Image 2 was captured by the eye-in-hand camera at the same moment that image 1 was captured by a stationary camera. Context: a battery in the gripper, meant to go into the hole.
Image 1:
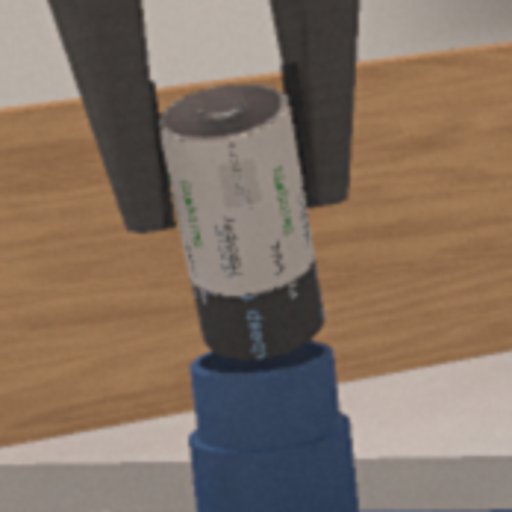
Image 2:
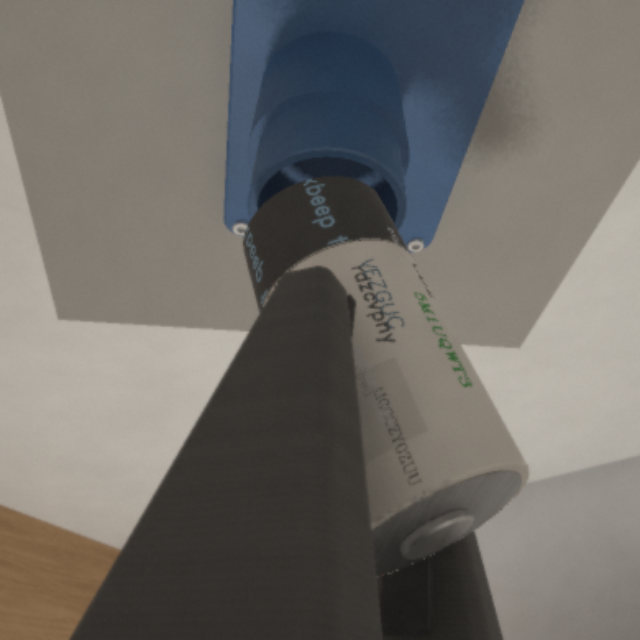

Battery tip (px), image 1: (263, 327)
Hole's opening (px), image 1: (261, 356)
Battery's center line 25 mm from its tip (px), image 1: (244, 222)
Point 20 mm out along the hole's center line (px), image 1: (251, 262)
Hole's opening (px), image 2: (328, 211)
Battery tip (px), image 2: (315, 230)
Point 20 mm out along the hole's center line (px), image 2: (326, 297)
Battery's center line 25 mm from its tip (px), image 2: (362, 347)
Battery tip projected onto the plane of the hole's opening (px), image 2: (316, 208)
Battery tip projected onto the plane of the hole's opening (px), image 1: (266, 353)
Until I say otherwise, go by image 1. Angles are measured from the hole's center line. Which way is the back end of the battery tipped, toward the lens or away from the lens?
Toward the lens
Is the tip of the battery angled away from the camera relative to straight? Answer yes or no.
yes
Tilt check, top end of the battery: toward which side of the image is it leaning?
Left
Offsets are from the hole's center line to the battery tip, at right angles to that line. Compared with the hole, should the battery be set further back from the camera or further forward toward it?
Further forward
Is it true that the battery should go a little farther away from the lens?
No
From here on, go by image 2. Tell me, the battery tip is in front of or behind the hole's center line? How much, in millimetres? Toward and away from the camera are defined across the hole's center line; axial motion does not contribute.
0.6 mm in front
